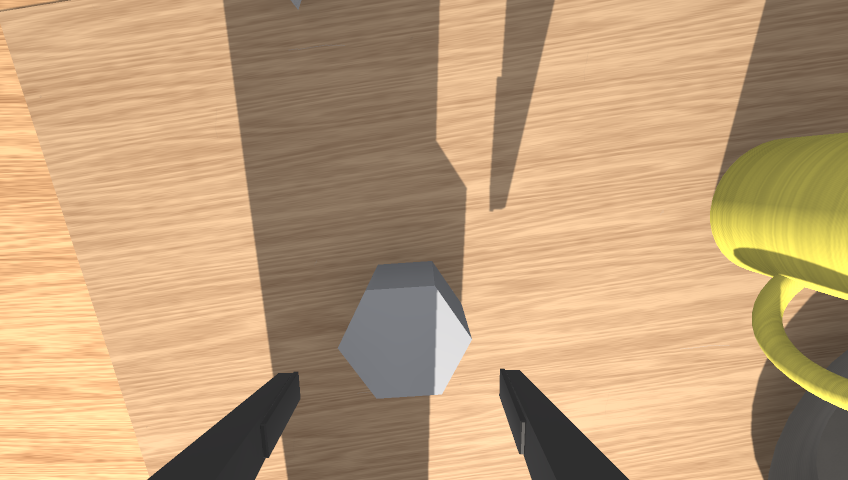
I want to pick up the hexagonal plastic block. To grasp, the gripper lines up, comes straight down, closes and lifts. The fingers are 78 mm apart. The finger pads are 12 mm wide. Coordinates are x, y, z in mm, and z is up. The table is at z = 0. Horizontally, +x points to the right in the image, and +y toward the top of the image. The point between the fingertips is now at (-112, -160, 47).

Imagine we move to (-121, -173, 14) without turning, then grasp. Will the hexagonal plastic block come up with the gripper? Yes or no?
No

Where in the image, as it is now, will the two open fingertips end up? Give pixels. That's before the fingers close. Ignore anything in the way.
(304, 370) and (465, 368)

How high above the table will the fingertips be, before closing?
14 mm
